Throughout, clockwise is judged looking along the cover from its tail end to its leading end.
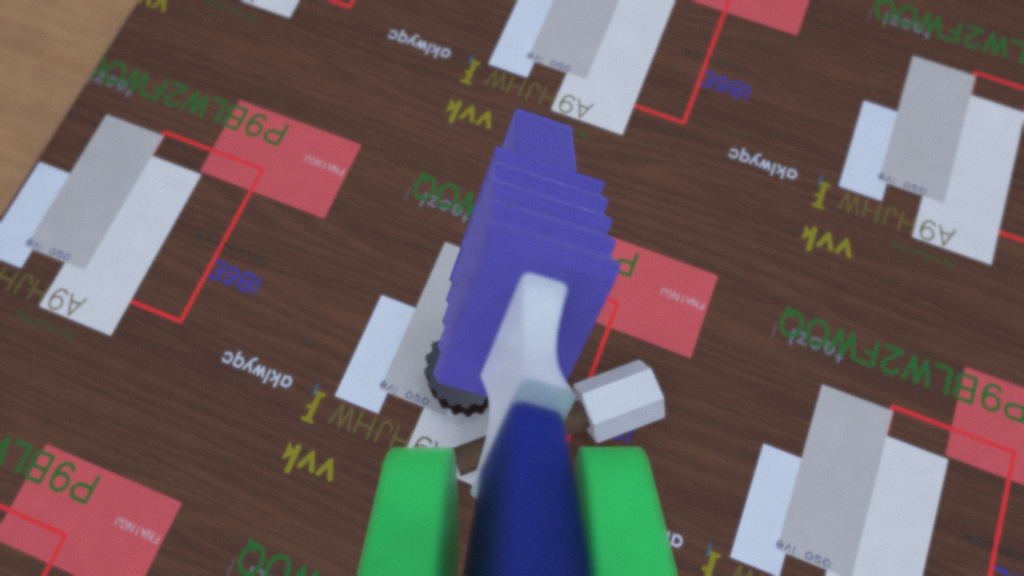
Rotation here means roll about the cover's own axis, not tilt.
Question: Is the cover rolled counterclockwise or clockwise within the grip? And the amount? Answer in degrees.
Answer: clockwise, 19 degrees

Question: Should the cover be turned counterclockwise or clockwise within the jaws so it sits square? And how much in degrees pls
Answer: counterclockwise, 19 degrees
